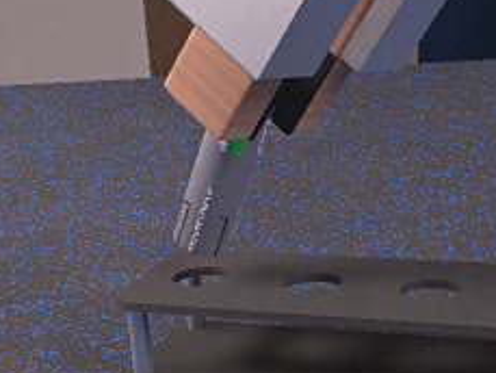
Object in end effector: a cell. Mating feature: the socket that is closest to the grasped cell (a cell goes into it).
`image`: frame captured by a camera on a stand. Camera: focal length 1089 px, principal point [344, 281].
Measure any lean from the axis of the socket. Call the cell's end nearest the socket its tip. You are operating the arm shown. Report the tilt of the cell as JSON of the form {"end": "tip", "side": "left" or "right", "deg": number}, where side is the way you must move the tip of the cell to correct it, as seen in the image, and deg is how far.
{"end": "tip", "side": "right", "deg": 20.9}
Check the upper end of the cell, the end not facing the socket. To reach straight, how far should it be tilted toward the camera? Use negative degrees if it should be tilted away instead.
-10.1°
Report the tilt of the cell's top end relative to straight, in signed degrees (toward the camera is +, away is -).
+10.1°
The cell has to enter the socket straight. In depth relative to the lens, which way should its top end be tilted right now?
Away from the lens
